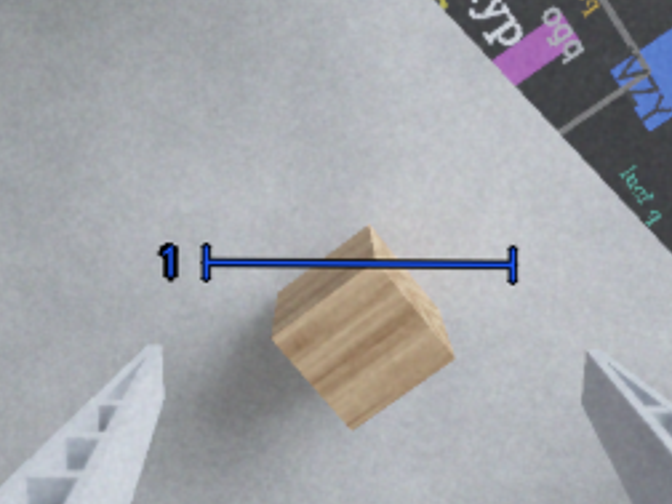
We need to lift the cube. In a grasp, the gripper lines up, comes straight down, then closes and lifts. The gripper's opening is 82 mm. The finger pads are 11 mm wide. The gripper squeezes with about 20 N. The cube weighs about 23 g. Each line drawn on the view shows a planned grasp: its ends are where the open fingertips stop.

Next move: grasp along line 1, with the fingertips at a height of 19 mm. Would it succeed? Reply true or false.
false
